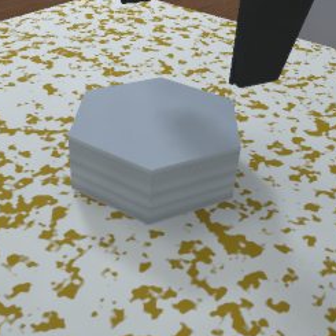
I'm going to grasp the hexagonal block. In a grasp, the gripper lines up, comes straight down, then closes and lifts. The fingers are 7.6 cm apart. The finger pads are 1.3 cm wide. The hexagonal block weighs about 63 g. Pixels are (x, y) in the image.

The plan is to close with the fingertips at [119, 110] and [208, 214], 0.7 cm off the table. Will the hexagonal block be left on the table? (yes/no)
no
